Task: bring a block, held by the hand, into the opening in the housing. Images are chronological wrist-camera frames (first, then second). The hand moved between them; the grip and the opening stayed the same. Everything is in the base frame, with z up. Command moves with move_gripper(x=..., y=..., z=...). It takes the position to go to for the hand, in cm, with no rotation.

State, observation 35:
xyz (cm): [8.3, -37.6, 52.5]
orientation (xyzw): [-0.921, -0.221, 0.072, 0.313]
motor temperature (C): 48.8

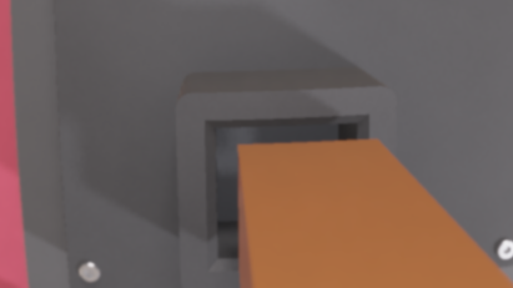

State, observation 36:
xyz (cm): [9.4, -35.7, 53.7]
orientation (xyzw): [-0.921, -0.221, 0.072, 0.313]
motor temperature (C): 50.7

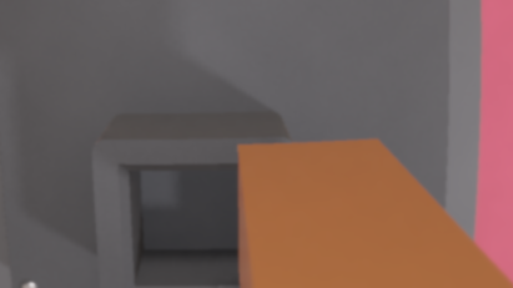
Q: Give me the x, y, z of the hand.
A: [9.4, -35.7, 53.7]
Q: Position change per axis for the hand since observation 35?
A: [1.1, 1.9, 1.2]
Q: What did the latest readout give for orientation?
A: [-0.921, -0.221, 0.072, 0.313]
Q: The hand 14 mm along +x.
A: move_gripper(x=10.8, y=-35.7, z=53.7)
